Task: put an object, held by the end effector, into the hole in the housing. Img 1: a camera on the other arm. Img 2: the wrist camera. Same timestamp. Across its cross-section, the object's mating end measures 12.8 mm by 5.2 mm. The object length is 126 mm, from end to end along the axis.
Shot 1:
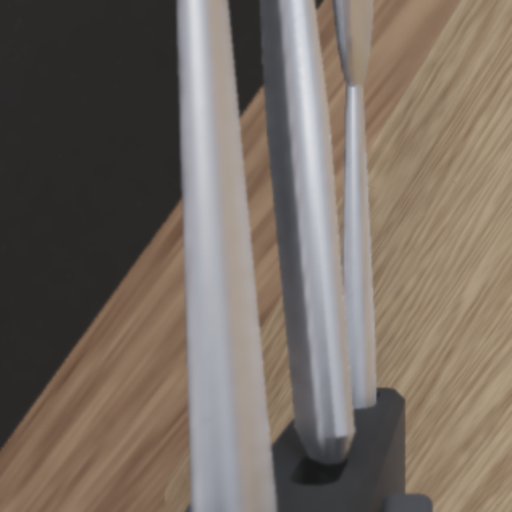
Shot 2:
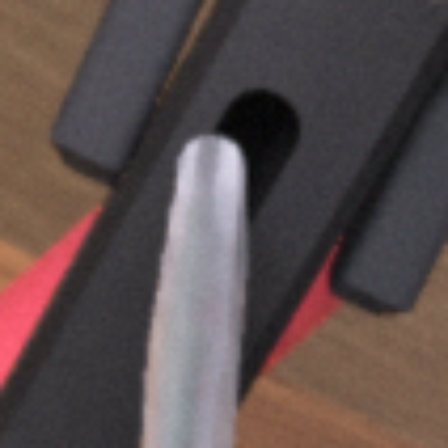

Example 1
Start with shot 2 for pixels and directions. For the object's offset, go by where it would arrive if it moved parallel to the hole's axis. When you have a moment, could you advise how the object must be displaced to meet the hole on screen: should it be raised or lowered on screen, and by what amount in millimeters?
Raised, 2.2 mm
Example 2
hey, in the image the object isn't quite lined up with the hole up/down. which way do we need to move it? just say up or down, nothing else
up
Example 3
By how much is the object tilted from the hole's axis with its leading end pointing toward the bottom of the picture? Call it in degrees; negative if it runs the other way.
-6
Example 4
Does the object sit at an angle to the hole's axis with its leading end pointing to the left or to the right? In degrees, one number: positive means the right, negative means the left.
-1
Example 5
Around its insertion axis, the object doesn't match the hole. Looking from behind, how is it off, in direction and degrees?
Counter-clockwise by 31°
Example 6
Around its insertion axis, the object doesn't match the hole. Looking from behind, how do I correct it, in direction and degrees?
Clockwise by 31°
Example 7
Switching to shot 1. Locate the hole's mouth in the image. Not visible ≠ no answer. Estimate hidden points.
(319, 468)
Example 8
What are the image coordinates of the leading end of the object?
(326, 458)
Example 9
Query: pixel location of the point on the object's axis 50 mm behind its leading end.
(291, 59)
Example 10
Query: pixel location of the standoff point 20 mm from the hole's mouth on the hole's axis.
(315, 317)
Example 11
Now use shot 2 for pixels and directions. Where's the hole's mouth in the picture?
(238, 168)
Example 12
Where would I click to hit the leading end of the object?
(215, 196)
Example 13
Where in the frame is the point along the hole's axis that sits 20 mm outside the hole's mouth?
(222, 224)
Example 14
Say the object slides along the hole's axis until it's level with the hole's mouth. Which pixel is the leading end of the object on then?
(216, 195)
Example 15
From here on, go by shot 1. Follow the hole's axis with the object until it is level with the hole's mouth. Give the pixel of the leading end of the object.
(326, 462)
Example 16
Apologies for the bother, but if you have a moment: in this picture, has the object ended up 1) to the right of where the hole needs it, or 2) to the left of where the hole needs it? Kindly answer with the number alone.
1
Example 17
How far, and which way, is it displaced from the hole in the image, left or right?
0.9 mm right
